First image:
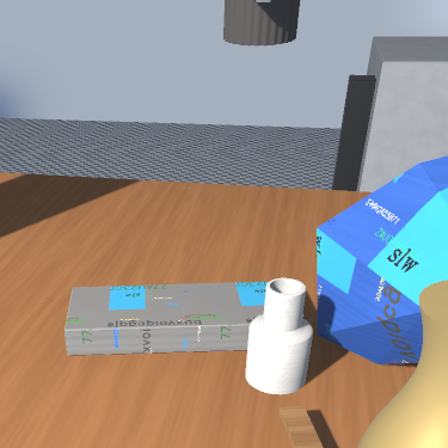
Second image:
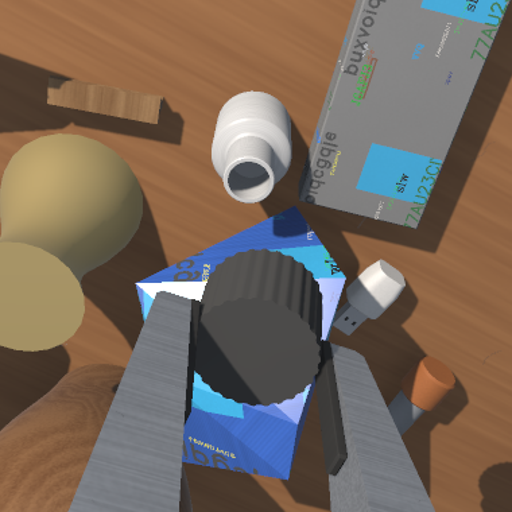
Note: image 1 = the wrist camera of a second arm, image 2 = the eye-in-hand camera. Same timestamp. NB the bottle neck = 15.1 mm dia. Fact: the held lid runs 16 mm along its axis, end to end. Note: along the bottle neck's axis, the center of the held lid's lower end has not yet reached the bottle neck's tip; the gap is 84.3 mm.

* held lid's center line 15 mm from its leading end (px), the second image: [254, 349]
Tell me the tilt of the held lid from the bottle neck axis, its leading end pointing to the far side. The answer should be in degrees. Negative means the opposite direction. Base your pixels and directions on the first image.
4
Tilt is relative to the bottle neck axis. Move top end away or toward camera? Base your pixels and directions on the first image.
away
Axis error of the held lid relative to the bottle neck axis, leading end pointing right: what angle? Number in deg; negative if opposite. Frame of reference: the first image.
0
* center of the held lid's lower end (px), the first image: [259, 37]
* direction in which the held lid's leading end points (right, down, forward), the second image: [0.13, -0.43, 0.89]
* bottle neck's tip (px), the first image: [286, 286]
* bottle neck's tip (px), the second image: [248, 180]
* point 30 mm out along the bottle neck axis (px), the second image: [244, 231]
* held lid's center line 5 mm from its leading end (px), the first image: [260, 19]
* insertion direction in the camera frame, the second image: [0.06, -0.46, 0.88]
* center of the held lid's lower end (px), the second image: [262, 300]
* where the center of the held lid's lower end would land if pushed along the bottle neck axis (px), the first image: [241, 285]
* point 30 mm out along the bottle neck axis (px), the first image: [295, 210]
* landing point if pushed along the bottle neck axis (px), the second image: [269, 129]
